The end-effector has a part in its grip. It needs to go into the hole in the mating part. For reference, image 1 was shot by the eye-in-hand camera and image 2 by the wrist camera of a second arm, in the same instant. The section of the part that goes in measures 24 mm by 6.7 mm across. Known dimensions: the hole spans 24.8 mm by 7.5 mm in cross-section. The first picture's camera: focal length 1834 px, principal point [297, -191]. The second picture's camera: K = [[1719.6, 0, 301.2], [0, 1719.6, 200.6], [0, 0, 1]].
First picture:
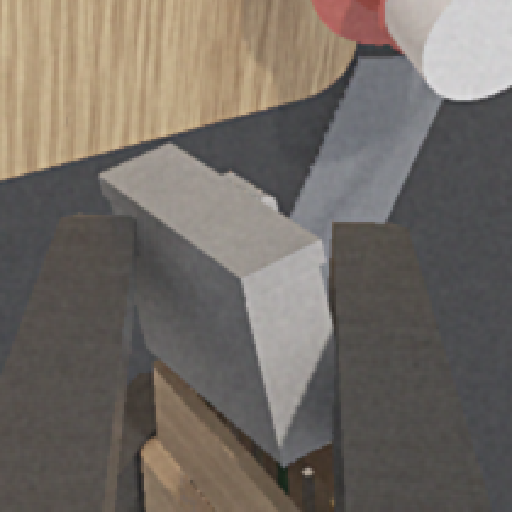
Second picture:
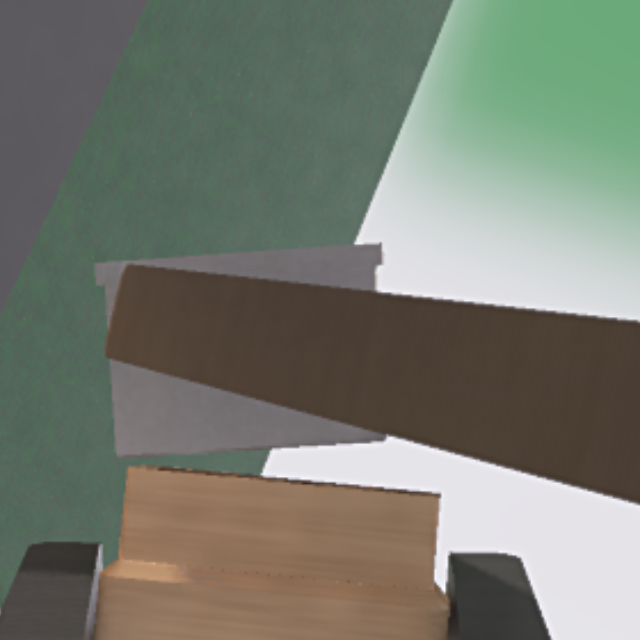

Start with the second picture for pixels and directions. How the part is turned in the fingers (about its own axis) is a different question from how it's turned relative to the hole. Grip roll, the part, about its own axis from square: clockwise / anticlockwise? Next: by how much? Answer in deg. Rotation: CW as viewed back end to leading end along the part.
Anticlockwise, 30.6 deg
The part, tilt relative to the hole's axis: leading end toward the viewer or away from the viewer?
Away
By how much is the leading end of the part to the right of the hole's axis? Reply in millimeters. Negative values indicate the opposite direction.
-3.2
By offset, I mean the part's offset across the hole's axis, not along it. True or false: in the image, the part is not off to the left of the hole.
False
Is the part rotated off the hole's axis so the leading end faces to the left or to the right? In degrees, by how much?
Right, 9.3 deg
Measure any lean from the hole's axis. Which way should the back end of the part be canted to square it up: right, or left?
It should be canted right.
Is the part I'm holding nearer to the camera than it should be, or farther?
It's nearer than it should be.
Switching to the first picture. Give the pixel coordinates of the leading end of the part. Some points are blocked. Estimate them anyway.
[245, 388]
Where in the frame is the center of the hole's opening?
[280, 428]
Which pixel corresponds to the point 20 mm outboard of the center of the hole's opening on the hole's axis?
[273, 223]
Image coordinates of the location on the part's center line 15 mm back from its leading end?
[208, 231]
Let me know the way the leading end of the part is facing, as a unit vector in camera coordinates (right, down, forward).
[0.19, 0.94, 0.27]
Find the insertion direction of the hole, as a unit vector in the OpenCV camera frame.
[0.03, 0.94, 0.35]
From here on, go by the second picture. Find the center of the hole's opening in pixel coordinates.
[287, 480]
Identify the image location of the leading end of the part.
[255, 446]
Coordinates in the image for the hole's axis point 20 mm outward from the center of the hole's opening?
[307, 260]
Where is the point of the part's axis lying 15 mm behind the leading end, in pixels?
[243, 279]
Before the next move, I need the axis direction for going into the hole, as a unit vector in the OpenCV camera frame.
[-0.09, 0.99, -0.12]
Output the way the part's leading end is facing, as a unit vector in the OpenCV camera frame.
[0.07, 1.00, -0.04]
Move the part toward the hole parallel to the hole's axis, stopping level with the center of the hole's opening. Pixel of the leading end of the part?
[252, 477]
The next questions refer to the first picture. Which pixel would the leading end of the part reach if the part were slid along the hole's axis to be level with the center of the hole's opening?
[246, 415]
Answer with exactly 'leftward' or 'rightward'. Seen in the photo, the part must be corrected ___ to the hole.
rightward
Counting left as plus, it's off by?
2.8 mm
